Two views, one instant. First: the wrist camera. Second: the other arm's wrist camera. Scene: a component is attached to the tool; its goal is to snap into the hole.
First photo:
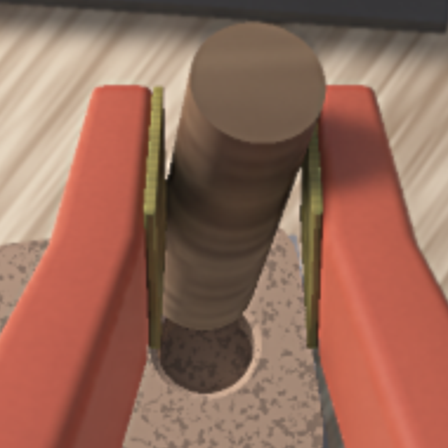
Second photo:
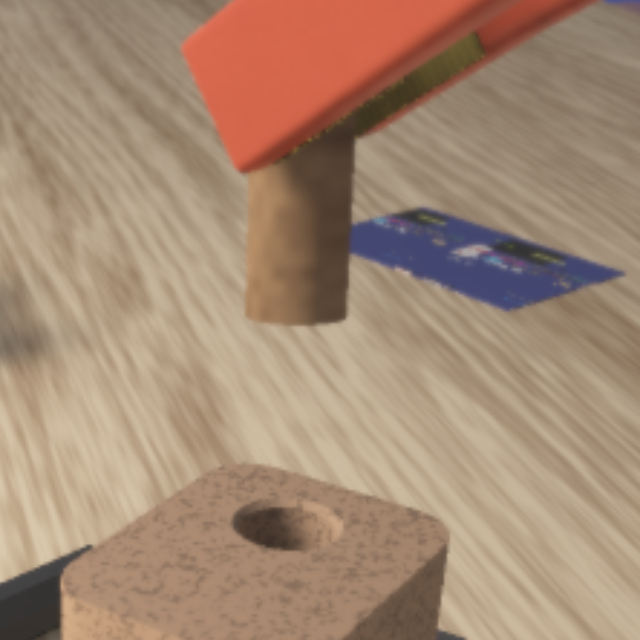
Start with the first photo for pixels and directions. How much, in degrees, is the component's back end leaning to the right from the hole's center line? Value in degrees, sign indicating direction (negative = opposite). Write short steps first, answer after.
Leading end at (201, 279)
30 mm back along its center line: (235, 160)
If it were straight, that would be at (195, 197)
The difference has a component of 39.8 px to the right
At about 10.33 px/mm, that's 39.8 / 10.33 = 3.9 mm
Its back end leans asin(3.9 / 30) = 7° that way, so its leading end points to the left
Answer: 7
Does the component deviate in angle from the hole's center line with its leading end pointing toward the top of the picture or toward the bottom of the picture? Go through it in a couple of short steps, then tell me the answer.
Leading end at (201, 279)
30 mm back along its center line: (235, 160)
If it were straight, that would be at (195, 197)
The difference has a component of 38.5 px toward the top of the picture
At about 9.78 px/mm, that's 38.5 / 9.78 = 3.9 mm
Its back end leans asin(3.9 / 30) = 7° that way, so its leading end points toward the bottom of the picture
Answer: down
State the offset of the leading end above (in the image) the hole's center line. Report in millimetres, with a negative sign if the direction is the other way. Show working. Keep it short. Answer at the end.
Leading end at (201, 279), hole at (205, 343)
Gap along the axis ≈ 28.3 mm
Pushed straight in, it lands at (205, 337)
Its miss has a component of 6.8 px toward the top of the picture
Scale that way ≈ 7.54 px/mm
Offset = 6.8 / 7.54 = 0.9 mm
Answer: 0.9
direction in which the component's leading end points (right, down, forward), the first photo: [-0.13, 0.45, 0.88]
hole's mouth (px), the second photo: (287, 523)
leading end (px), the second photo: (295, 316)
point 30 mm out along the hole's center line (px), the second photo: (302, 304)
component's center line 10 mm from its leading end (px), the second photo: (298, 232)
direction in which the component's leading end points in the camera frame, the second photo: [0.00, 0.93, 0.37]
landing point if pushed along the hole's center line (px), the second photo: (282, 521)
